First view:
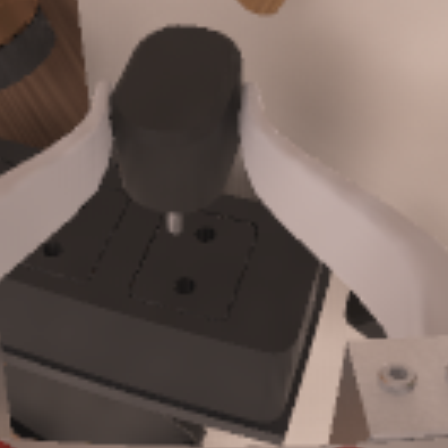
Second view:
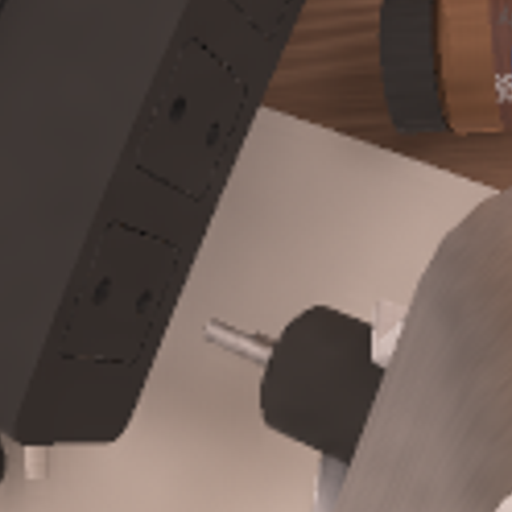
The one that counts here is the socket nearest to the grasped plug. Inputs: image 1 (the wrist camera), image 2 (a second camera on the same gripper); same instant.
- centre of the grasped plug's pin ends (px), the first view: (187, 197)
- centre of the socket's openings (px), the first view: (195, 259)
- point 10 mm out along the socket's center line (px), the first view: (195, 237)
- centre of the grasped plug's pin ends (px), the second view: (231, 335)
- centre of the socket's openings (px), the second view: (123, 297)
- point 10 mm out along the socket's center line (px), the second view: (162, 315)
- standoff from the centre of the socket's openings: 25.7 mm
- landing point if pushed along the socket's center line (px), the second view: (126, 289)
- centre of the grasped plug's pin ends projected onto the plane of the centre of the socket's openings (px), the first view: (188, 257)

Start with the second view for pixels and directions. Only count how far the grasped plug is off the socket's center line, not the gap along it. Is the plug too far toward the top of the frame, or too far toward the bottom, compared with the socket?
Too far toward the top

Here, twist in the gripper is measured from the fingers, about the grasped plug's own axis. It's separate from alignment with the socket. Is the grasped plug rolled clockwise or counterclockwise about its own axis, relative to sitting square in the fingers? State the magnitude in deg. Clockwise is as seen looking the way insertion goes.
18° clockwise

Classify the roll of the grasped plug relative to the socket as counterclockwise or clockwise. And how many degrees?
0°

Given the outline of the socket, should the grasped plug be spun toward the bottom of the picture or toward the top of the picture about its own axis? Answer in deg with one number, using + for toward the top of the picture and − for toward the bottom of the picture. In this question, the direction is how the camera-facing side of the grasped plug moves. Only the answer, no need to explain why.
0

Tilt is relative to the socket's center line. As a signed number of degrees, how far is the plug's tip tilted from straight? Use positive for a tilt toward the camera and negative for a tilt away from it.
-7°

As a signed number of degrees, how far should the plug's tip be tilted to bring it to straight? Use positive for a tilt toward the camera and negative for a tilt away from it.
+7°

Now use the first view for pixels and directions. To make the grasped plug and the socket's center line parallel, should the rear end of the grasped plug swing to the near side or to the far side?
far side
